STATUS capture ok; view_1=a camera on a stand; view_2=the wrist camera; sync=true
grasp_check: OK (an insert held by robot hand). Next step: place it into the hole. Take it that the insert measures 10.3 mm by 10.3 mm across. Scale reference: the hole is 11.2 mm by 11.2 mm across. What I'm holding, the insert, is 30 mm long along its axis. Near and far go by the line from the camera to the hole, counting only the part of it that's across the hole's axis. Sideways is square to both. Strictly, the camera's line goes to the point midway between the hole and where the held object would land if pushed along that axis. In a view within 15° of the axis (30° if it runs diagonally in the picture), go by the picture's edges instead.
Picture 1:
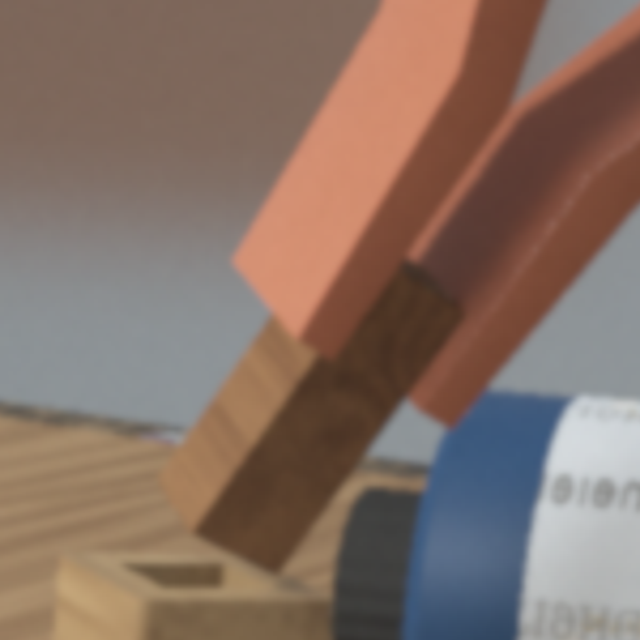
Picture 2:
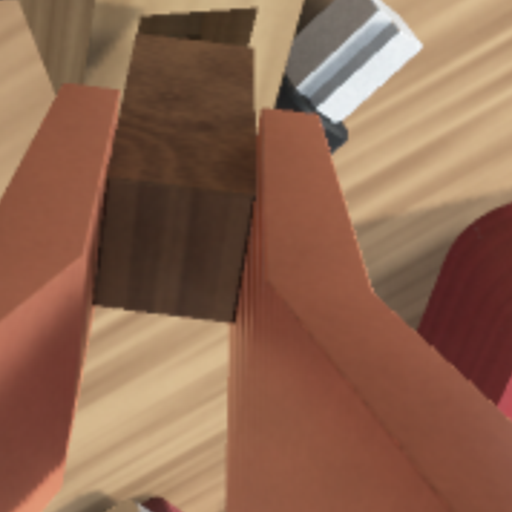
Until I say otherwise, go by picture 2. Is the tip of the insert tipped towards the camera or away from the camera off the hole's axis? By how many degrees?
Away, 28°

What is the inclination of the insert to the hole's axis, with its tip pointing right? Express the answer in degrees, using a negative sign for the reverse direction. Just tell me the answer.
11

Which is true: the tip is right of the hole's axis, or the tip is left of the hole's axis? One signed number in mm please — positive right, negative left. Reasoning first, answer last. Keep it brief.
Tip at [187, 94], hole at [189, 61]
Gap along the axis ≈ 4.5 mm
Pushed straight in, it lands at [172, 62]
Its miss has a component of 16.0 px left
Scale that way ≈ 11.07 px/mm
Offset = 16.0 / 11.07 = 1.4 mm
Answer: -1.4
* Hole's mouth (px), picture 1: [195, 576]
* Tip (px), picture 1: [216, 529]
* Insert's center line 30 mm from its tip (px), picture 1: [402, 266]
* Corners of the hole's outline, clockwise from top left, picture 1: [116, 562], [224, 564], [276, 589], [164, 588]
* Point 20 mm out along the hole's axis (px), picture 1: [214, 361]
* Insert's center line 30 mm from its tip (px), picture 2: [172, 251]
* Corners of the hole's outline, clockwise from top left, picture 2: [140, 15], [258, 7], [234, 102], [122, 113]
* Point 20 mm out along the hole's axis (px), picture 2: [266, 215]
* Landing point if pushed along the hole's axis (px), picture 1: [211, 576]

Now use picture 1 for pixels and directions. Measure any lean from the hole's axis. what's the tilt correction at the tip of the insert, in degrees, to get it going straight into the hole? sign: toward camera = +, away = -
+7°
